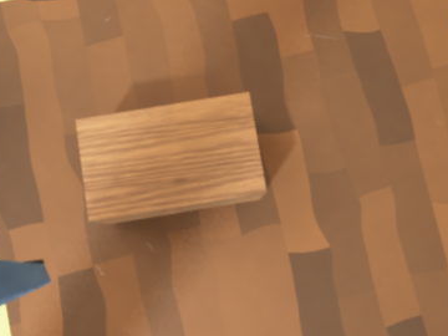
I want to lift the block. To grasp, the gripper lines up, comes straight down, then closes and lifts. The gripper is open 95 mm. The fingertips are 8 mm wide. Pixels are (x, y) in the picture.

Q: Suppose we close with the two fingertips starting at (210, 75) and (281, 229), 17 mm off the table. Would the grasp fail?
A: No.
